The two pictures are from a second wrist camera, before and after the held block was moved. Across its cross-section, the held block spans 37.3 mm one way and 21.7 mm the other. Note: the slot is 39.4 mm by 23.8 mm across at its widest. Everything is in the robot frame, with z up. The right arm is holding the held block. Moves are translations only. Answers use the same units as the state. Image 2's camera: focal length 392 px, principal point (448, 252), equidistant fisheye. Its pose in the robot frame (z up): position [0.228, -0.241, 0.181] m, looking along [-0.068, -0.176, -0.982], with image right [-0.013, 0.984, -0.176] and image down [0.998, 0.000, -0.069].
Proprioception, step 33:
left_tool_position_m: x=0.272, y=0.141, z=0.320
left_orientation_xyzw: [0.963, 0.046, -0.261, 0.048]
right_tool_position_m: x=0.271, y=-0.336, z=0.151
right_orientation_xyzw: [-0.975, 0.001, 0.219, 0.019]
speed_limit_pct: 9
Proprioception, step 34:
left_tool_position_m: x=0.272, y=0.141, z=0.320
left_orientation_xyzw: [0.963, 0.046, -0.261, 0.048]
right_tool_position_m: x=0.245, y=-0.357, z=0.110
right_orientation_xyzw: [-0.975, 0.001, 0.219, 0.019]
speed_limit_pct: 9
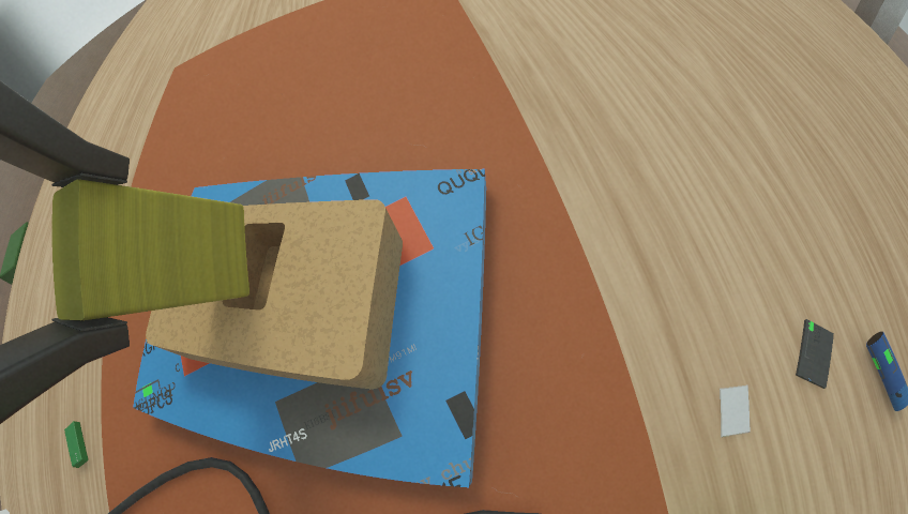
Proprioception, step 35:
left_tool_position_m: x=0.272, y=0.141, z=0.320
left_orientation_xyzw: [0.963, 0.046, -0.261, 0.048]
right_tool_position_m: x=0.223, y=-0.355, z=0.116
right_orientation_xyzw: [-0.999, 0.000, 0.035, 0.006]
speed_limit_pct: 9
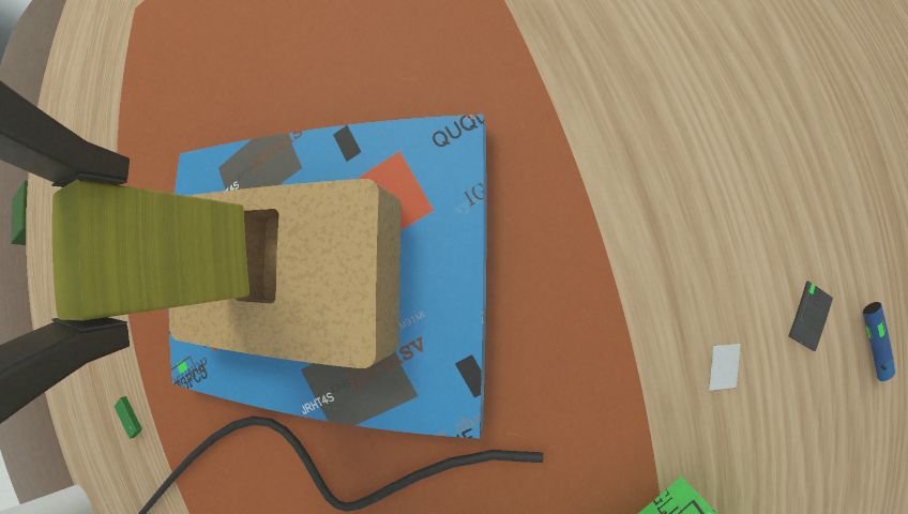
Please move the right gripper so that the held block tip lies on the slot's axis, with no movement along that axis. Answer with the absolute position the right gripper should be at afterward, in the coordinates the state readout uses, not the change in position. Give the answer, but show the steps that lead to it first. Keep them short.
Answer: Now at x=0.223, y=-0.355, z=0.116
Move by x=0.001, y=0.008, z=0.000
x: 0.223 + 0.001 = 0.224
y: -0.355 + 0.008 = -0.347
z: 0.116 + 0.000 = 0.116
=> x=0.224, y=-0.347, z=0.116
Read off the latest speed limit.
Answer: 9%
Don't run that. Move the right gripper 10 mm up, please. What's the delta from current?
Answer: x=0.000, y=0.000, z=0.010
